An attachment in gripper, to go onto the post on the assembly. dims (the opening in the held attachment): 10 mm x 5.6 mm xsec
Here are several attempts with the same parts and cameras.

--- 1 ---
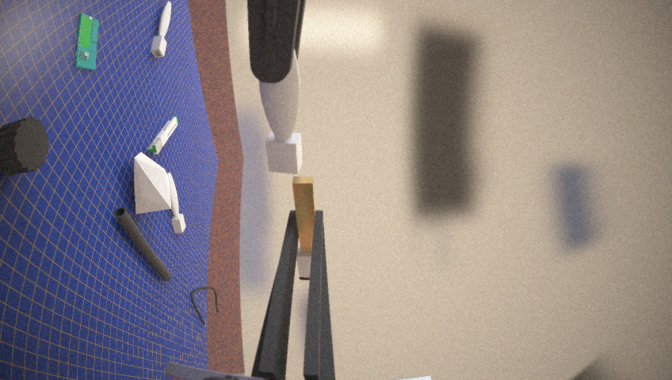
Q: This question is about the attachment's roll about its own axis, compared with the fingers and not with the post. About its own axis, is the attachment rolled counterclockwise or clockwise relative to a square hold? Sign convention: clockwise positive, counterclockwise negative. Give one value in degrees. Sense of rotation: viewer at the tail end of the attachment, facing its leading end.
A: 3.5
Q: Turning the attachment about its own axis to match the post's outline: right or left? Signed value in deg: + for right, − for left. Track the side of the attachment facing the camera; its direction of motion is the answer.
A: 7.6
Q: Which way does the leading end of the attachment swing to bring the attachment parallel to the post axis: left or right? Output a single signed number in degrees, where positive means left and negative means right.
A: -1.1
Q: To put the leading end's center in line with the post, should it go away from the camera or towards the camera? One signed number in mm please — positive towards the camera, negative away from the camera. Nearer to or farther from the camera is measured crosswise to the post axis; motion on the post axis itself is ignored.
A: 8.1
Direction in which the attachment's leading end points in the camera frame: [-0.02, 0.78, 0.63]

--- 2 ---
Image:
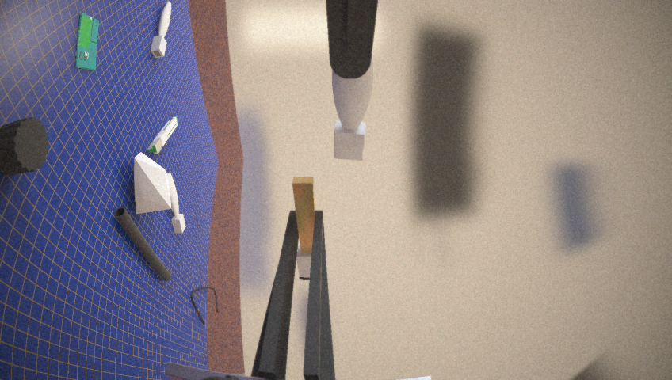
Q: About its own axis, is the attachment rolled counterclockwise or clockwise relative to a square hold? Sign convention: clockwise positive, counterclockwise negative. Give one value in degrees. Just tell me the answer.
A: 6.7
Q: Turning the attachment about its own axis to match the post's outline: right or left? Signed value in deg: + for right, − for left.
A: 6.7
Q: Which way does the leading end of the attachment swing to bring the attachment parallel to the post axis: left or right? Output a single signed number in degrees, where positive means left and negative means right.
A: 0.0
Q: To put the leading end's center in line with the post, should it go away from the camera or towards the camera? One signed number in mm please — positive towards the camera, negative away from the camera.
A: 17.1
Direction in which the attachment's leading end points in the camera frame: [-0.01, 0.67, 0.74]

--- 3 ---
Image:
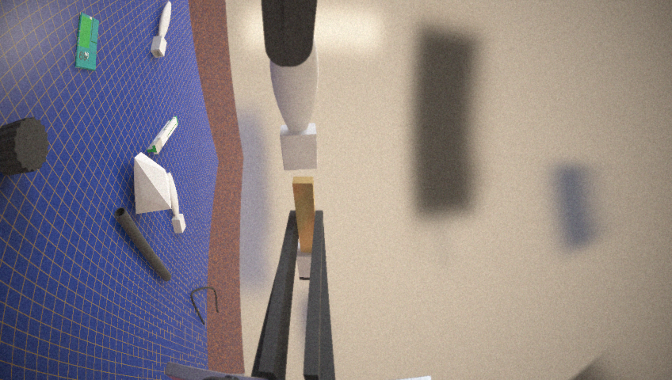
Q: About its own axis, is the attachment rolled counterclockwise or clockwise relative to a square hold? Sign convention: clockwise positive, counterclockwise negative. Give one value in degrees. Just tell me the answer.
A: 1.4
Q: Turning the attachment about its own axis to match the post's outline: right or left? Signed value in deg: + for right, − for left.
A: -6.7
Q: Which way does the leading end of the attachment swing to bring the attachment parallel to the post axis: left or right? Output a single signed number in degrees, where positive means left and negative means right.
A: 0.0
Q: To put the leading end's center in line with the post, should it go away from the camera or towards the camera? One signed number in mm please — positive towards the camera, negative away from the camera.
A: -3.7
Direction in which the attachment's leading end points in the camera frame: [-0.01, 0.77, 0.64]

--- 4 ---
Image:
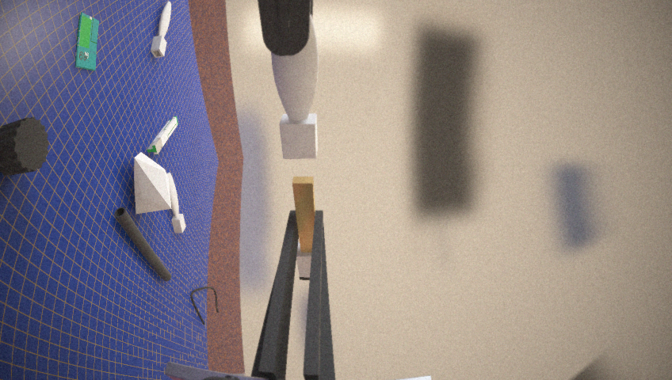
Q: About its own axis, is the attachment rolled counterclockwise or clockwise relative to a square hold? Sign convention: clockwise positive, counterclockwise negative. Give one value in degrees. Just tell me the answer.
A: 0.0
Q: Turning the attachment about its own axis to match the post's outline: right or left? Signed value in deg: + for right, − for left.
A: 0.0
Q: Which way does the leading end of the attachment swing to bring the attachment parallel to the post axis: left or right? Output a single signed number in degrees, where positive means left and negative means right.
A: 0.0
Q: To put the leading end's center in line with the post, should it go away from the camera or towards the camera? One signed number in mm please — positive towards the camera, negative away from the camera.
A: 0.0
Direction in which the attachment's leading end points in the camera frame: [-0.01, 0.77, 0.64]

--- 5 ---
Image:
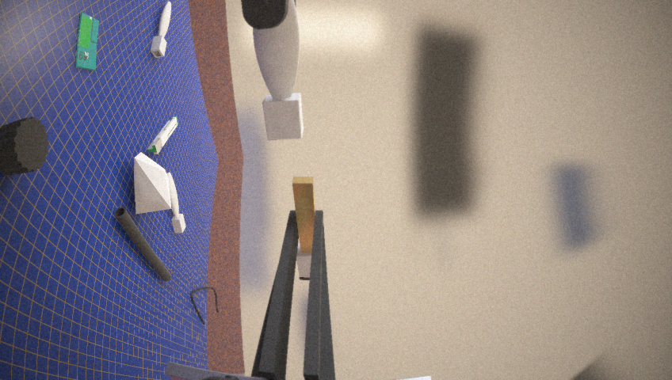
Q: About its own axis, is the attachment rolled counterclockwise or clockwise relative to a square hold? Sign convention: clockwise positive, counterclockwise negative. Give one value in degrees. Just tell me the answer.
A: -6.4
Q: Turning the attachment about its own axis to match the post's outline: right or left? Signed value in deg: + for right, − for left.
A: -1.6
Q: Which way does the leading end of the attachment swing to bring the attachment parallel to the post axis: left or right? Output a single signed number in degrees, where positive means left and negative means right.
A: 1.1
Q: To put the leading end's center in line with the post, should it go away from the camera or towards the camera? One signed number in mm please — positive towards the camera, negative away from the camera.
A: 1.2
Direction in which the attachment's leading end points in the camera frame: [0.02, 0.81, 0.59]

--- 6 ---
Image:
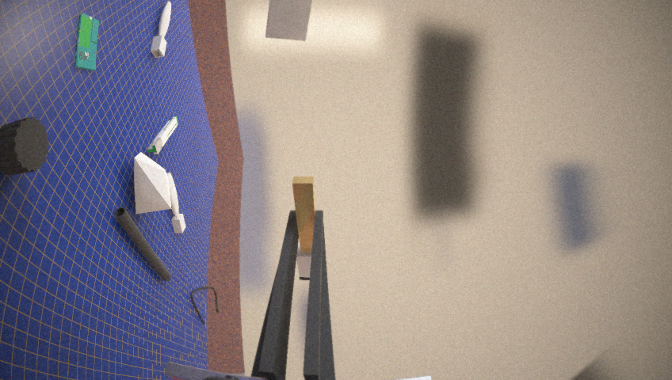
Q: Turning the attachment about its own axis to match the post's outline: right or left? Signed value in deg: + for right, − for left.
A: -9.0
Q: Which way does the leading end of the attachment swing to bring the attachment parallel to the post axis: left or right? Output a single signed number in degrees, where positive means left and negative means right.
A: -9.9
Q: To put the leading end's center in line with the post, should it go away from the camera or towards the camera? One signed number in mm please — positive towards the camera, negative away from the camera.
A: 0.6
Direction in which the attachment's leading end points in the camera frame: [-0.17, 0.80, 0.57]

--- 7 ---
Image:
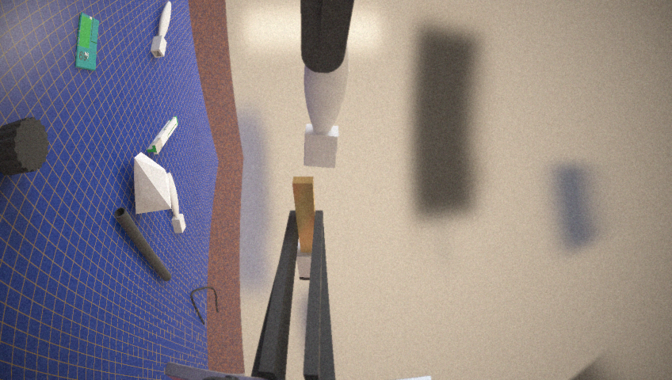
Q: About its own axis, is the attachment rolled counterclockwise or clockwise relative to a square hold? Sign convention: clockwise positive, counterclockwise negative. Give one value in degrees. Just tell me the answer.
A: 0.0
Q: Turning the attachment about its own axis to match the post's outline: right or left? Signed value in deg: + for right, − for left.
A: 0.0
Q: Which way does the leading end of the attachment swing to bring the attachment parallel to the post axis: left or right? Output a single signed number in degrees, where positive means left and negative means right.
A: -4.7
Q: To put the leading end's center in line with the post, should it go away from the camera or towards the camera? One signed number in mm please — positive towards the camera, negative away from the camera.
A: 4.7
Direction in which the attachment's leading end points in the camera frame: [-0.09, 0.77, 0.64]
